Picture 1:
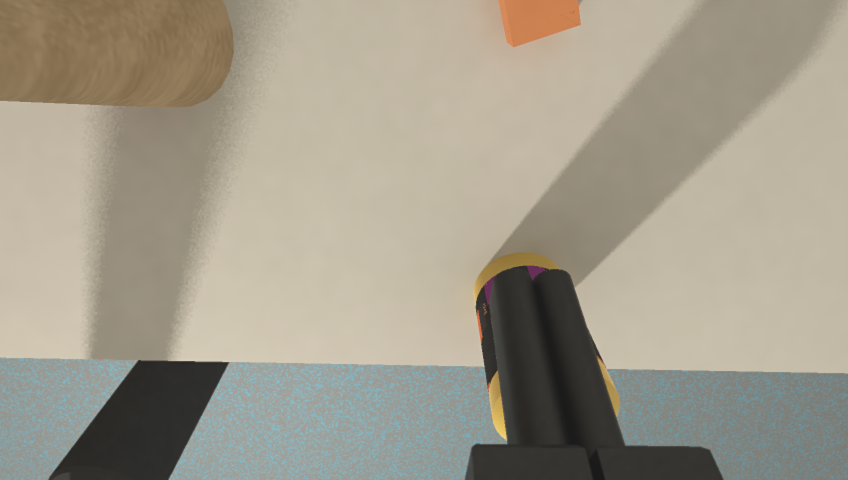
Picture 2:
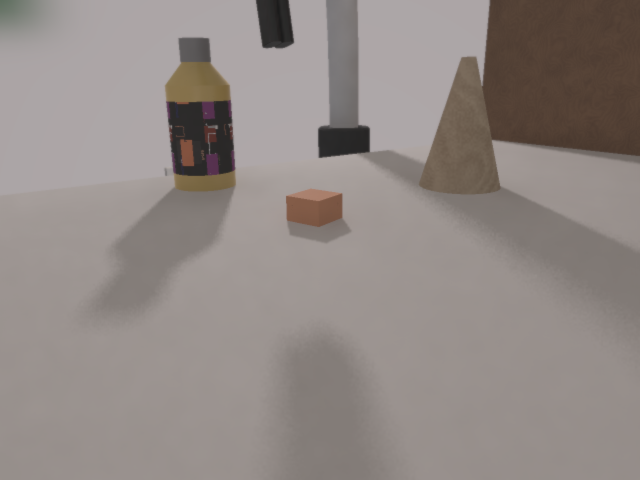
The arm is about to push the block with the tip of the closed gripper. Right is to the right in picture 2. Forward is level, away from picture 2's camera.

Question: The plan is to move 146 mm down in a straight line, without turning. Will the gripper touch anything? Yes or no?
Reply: Yes
